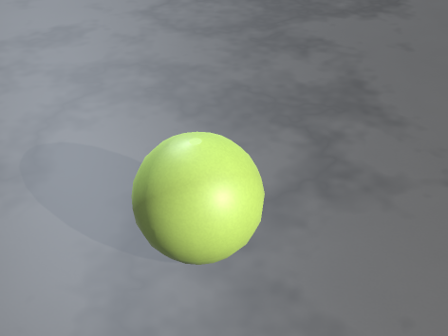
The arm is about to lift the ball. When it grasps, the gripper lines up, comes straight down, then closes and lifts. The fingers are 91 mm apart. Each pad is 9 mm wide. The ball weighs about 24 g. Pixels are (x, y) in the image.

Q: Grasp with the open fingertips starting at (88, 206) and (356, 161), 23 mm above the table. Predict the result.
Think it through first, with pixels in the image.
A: Way in: clear.
The fingers overlap it by 20 mm from their tips.
Width at the pads: 41 mm
Once gripped, the pads press on it about 10° from head-on.
Weight: about 24 g
Center of mass: (198, 197), 3 mm horizontally from the middle of where it's gripped
The pads can hold that.
Answer: It's held firmly, and lifts cleanly.
